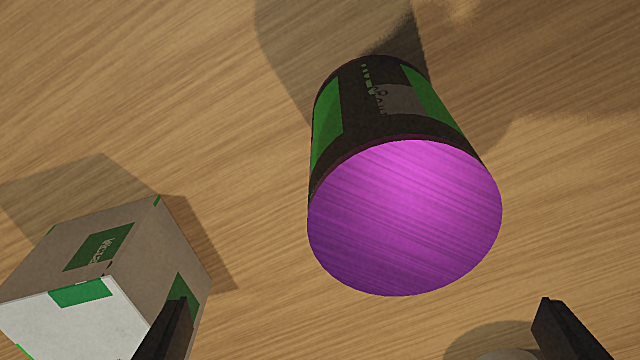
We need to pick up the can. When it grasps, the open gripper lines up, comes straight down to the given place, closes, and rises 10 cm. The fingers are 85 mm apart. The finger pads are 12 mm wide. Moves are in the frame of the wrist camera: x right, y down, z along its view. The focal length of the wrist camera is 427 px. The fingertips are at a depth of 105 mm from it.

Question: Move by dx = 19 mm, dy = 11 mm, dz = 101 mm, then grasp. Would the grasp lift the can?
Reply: No.

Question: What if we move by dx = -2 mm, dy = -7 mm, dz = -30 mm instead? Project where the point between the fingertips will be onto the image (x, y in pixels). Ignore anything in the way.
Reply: (367, 323)

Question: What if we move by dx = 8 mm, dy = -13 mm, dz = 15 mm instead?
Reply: (385, 250)

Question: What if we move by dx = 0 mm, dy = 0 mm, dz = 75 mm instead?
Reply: (345, 257)

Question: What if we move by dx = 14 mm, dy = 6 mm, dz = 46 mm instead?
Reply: (388, 289)
